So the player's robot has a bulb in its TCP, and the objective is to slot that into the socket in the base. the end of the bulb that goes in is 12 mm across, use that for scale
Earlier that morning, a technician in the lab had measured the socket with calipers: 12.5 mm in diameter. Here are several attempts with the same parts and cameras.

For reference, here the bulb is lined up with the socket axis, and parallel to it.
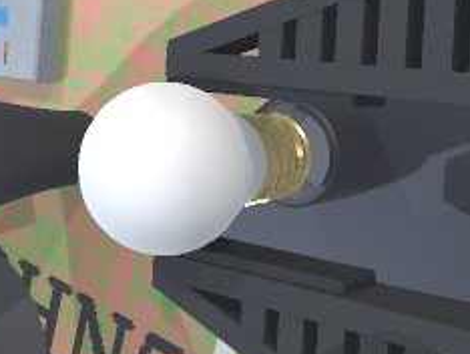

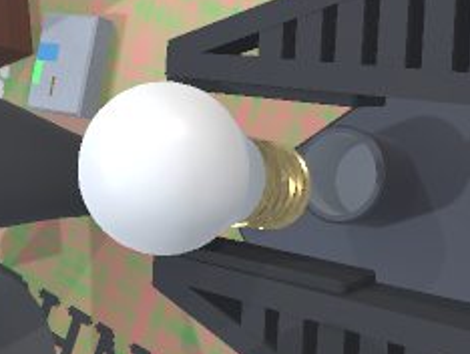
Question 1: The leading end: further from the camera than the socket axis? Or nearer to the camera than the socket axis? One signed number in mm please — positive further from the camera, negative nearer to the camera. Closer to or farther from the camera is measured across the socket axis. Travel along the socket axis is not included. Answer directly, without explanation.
0.1

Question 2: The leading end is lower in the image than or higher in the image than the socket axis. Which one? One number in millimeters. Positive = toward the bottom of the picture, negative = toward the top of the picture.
3.5
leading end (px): [274, 186]
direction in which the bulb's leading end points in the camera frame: [0.61, 0.22, 0.76]

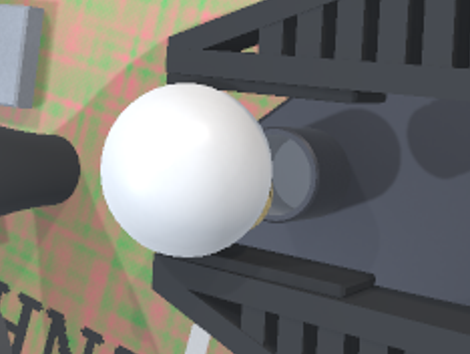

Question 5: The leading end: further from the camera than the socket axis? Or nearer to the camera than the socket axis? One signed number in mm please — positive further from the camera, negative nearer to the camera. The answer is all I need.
-1.3

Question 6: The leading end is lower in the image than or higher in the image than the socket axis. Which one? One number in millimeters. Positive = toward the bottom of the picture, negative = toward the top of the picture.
2.2

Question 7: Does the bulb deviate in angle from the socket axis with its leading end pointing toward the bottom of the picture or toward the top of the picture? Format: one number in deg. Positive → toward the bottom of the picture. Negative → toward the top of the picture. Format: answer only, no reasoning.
7
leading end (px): [232, 192]
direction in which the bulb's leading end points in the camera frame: [0.28, 0.27, 0.92]

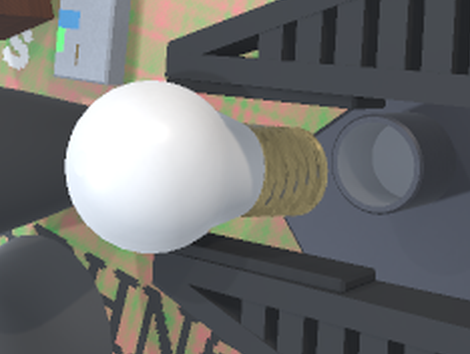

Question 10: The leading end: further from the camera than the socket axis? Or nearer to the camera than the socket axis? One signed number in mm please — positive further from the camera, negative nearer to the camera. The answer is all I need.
1.5

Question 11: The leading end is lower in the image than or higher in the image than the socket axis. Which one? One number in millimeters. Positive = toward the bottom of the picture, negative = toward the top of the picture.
-0.5

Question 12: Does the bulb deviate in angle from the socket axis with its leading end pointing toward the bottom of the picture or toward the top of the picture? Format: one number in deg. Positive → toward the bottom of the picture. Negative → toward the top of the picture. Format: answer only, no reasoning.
7
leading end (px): [296, 171]
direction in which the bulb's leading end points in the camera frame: [0.78, 0.13, 0.62]

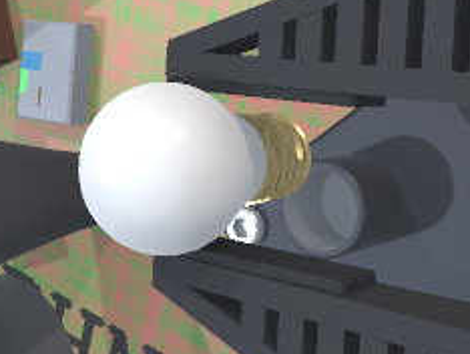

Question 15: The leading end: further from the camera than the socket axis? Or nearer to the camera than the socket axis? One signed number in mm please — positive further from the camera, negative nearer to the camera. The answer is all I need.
-4.0

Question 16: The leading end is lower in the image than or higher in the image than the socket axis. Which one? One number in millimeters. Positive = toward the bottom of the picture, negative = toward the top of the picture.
-8.5

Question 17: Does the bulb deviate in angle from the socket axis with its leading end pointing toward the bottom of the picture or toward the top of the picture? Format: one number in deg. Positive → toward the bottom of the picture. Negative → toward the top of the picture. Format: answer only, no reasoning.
0
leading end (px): [275, 155]
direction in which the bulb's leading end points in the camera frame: [0.61, 0.05, 0.79]

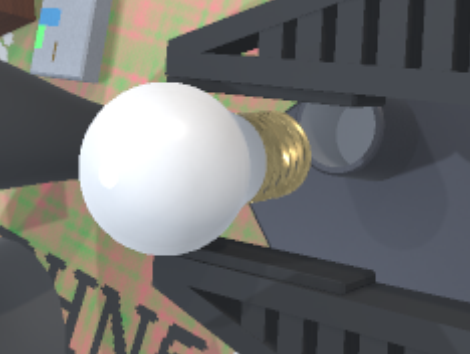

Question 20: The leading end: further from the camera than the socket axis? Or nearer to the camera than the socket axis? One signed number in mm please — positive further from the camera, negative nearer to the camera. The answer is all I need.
0.2

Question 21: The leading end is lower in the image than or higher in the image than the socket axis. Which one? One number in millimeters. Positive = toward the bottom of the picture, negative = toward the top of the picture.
5.7

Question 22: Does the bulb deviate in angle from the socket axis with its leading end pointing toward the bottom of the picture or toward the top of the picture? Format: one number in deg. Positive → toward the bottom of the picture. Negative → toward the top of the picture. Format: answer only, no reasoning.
-9
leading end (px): [275, 153]
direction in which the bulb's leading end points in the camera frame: [0.61, 0.04, 0.79]

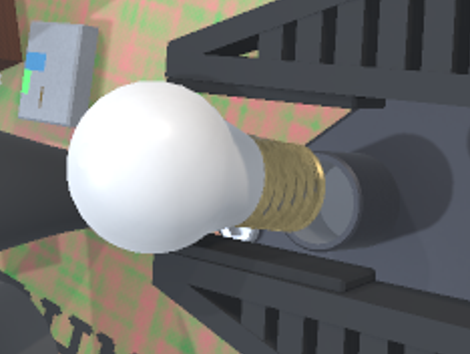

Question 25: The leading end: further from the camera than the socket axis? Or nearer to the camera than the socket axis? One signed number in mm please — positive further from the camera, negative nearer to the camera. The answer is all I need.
-5.3

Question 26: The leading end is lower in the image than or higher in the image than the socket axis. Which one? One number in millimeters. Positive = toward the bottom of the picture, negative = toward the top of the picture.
-1.8

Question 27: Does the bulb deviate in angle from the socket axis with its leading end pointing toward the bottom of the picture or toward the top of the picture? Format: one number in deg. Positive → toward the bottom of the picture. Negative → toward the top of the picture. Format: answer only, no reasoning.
6
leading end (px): [293, 188]
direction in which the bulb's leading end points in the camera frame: [0.75, 0.21, 0.62]
